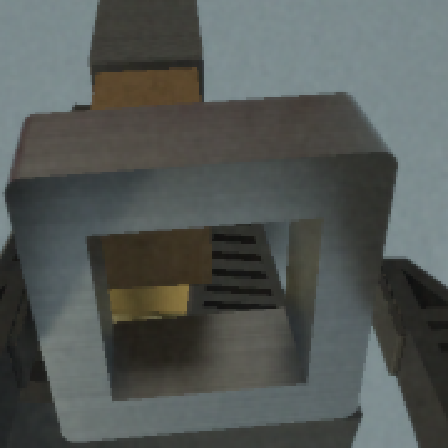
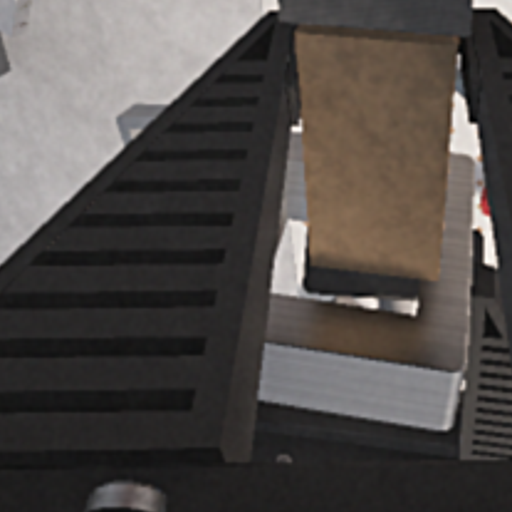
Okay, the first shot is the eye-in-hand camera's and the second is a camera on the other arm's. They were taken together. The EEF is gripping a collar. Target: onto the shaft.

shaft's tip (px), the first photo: [149, 248]
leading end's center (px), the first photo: [196, 243]
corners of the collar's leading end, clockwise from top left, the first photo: [18, 114], [358, 90], [328, 339], [70, 362]
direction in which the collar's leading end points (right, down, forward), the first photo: [-0.08, -0.62, 0.78]
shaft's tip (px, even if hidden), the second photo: [383, 233]
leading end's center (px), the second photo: [342, 228]
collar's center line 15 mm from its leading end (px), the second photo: [342, 277]
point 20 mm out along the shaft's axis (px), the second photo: [382, 307]
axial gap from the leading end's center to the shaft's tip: 3.2 mm
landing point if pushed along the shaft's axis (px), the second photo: [342, 215]
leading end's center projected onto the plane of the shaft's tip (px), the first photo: [195, 231]
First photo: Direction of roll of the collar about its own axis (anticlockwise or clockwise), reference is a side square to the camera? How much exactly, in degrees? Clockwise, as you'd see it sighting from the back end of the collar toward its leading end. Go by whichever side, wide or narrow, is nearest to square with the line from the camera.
clockwise, 5°
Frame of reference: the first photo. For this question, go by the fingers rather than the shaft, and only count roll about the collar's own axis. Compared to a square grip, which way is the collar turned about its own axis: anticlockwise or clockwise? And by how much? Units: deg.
0°
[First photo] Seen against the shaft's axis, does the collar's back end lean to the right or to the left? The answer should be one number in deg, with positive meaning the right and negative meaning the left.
+2
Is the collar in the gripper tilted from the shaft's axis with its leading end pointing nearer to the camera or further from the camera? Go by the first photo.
further
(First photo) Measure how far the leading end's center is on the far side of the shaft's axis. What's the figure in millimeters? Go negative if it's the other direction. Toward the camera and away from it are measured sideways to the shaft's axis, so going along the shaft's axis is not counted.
-3.4
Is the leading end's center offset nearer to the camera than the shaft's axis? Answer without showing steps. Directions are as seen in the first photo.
yes
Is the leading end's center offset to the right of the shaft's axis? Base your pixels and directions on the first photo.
yes
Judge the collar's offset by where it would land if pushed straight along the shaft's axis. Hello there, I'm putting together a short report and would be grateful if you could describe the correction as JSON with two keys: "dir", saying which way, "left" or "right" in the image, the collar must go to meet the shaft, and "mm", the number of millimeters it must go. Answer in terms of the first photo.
{"dir": "left", "mm": 7.9}
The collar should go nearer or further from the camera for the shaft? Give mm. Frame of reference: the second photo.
Nearer, 4.5 mm.
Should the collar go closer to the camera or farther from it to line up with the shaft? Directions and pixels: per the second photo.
Closer
